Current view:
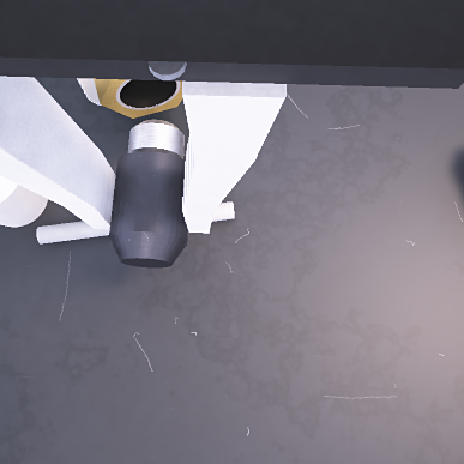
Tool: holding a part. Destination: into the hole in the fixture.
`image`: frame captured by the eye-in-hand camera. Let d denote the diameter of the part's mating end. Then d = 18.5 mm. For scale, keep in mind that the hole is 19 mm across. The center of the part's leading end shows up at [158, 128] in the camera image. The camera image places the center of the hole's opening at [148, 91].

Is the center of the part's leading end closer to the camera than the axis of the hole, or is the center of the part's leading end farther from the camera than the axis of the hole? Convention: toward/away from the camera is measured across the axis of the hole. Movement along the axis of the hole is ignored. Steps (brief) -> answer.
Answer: Tip at [158, 128], hole at [148, 91]
Gap along the axis ≈ 8.7 mm
Pushed straight in, it lands at [152, 106]
Its miss has a component of 15.8 px farther from the camera
Scale that way ≈ 1.62 px/mm
Offset = 15.8 / 1.62 = 9.8 mm
Answer: Farther
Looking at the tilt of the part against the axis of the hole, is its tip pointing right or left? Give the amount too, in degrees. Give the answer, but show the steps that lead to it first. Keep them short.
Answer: Tip at [158, 128]
30 mm back along its center line: [150, 213]
If it were straight, that would be at [180, 209]
The difference has a component of 29.9 px left
At about 3.12 px/mm, that's 29.9 / 3.12 = 9.6 mm
Its tail end leans asin(9.6 / 30) = 19° that way, so its tip points right
Answer: Right, 19°
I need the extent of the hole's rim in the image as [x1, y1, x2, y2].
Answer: [119, 73, 176, 107]
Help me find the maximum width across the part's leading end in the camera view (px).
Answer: 38 px
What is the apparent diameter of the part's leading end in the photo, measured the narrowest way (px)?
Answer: 17 px
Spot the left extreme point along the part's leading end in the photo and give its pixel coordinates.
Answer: [139, 128]
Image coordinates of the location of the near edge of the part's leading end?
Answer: [155, 119]
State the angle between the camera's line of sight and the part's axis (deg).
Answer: 63°
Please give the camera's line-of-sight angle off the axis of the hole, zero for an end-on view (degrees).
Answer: 58°
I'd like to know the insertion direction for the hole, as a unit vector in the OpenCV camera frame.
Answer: [-0.28, -0.92, 0.27]
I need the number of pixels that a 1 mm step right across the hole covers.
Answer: 3.1
